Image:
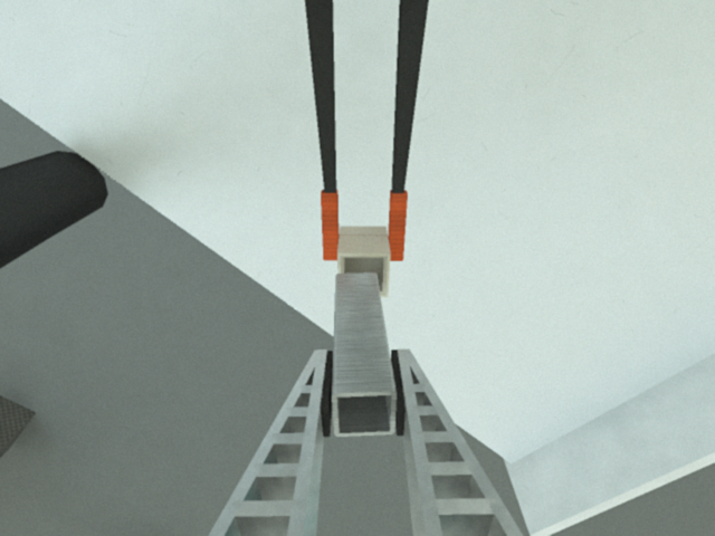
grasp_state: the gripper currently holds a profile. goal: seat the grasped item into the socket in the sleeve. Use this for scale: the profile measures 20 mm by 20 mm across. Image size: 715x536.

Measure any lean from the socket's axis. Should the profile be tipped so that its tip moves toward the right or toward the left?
Its tip should move toward the right.
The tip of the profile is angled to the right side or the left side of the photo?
It is angled to the left side.
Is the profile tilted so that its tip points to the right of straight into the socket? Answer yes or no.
no
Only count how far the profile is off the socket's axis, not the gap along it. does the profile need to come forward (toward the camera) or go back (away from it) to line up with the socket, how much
forward, 1.2 mm
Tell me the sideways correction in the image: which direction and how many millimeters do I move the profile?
Right, 3.6 mm
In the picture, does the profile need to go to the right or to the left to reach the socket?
It needs to go to the right.
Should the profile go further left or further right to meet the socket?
right
